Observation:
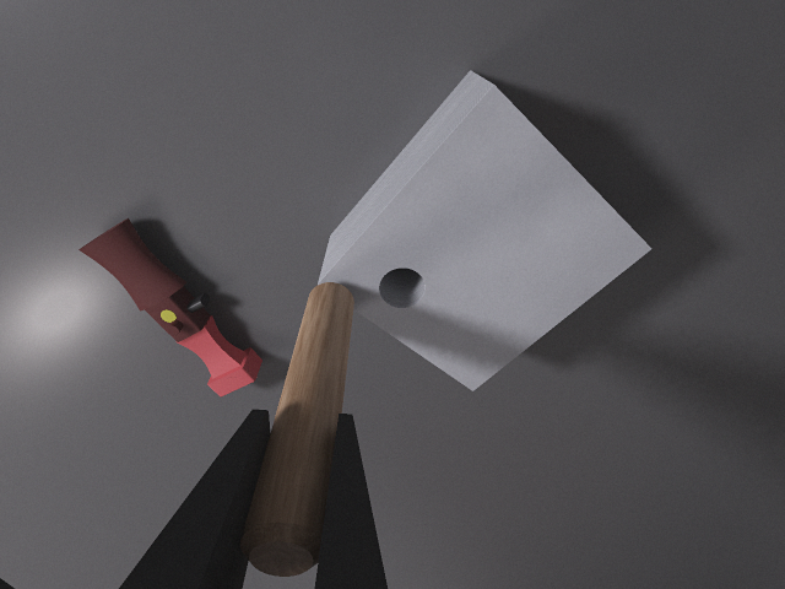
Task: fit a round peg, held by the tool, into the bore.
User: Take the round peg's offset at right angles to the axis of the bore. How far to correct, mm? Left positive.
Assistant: -23 mm
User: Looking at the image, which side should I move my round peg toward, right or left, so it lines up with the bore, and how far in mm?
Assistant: Right, 23 mm
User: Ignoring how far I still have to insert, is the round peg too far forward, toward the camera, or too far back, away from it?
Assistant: It's too far back.
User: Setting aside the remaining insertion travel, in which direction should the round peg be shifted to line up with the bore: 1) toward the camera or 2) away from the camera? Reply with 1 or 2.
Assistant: 1
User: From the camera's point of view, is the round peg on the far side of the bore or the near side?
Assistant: The far side
